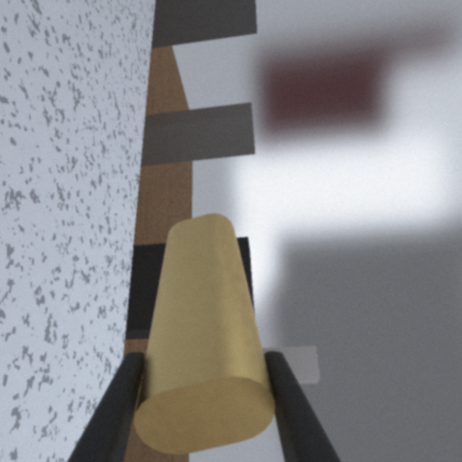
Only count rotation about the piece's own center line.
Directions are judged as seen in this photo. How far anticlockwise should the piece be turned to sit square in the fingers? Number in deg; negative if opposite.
-16.0

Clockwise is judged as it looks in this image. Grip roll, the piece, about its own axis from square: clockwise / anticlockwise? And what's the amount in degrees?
anticlockwise, 16.0°
